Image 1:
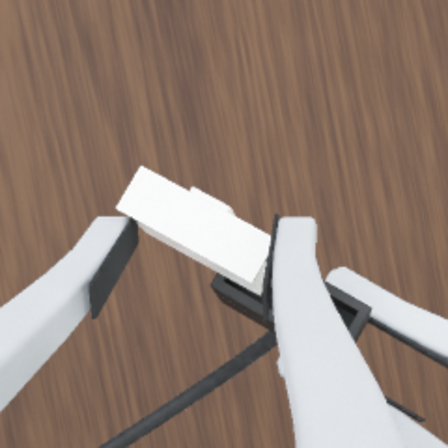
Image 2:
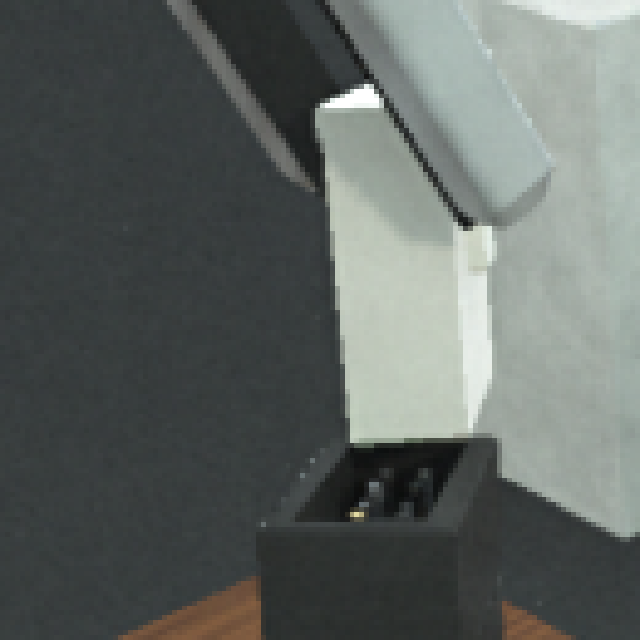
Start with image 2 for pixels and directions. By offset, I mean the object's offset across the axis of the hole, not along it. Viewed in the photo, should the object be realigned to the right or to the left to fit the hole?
Left
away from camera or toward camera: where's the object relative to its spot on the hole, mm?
away from camera, 18.6 mm
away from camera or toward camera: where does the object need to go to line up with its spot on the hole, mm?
toward camera, 18.6 mm
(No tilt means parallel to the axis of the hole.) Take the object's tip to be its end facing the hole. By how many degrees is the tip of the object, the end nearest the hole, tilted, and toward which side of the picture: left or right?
2° to the right
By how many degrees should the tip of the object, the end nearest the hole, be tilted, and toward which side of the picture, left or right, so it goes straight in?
2° to the left
